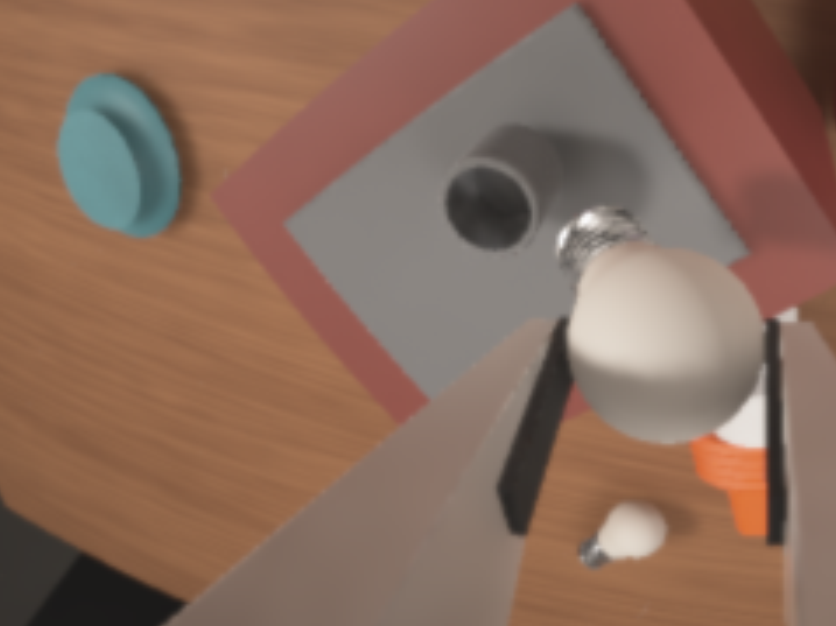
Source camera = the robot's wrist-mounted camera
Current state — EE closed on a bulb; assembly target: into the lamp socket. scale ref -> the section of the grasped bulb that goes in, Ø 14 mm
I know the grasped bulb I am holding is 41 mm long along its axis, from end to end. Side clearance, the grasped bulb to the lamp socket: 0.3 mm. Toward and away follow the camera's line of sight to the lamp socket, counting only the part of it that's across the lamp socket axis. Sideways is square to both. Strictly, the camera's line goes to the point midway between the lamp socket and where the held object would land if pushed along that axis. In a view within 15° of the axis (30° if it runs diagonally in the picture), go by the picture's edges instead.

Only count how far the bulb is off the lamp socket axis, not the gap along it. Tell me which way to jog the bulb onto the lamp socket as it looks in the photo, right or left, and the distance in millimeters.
Left, 18.0 millimeters

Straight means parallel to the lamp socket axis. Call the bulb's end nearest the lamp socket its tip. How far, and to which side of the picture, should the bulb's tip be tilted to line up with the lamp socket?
21.7° to the right

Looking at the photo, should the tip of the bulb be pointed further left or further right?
It should be pointed further right.
